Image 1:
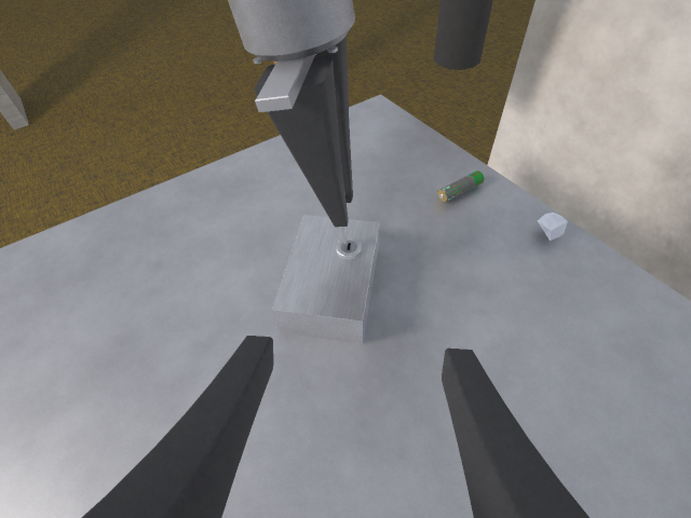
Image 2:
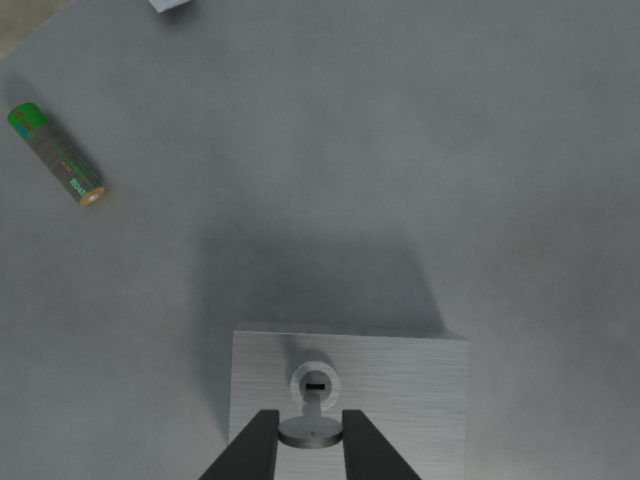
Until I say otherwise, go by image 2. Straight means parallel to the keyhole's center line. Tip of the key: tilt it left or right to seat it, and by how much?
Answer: Left by 2°

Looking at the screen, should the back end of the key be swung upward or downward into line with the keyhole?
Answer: upward

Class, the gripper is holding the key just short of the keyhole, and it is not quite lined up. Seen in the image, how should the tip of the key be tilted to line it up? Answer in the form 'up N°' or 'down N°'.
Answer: down 2°

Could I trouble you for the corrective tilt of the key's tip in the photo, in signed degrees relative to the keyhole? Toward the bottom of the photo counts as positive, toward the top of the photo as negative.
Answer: +2°

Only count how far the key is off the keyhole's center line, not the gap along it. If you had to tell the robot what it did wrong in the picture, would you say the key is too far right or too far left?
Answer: I'd say it's too far left.

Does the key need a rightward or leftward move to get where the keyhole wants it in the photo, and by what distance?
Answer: Rightward, 2.0 mm

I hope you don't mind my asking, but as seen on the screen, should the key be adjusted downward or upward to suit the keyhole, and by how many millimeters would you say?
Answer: Upward, 3.0 mm

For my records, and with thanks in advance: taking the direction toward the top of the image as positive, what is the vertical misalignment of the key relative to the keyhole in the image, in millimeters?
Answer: -3.0 mm

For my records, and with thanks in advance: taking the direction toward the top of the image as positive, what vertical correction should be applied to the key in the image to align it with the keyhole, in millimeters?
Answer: +3.0 mm
